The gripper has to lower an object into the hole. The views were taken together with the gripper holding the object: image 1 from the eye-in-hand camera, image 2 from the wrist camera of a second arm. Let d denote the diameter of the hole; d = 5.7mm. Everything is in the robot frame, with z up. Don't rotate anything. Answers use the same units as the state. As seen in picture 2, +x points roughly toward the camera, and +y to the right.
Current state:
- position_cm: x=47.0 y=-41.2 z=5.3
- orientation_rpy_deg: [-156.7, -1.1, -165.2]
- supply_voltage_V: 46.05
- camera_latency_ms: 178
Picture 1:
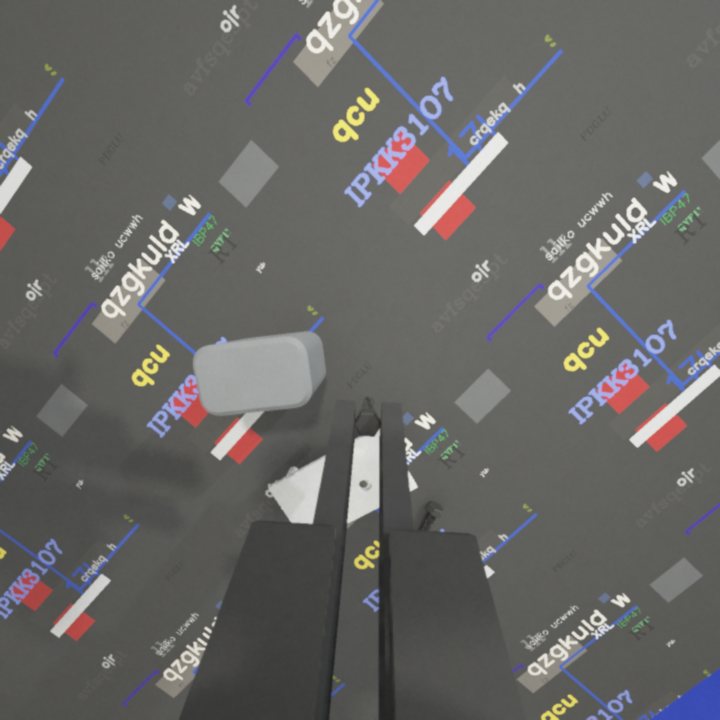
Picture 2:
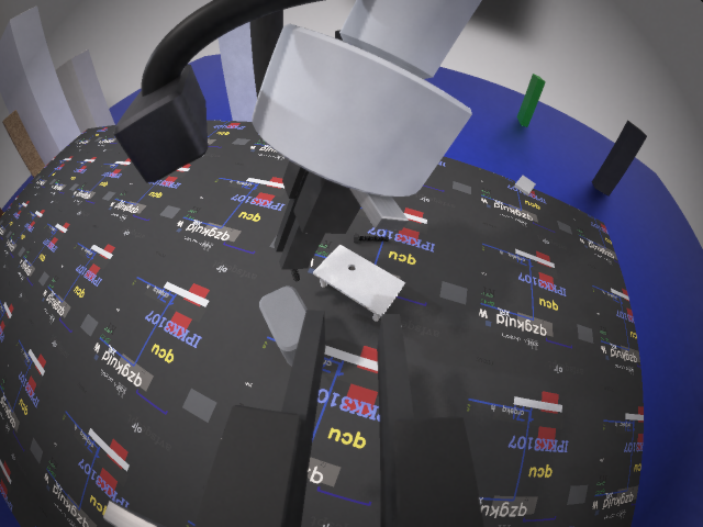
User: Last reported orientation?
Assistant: [-156.7, -1.1, -165.2]
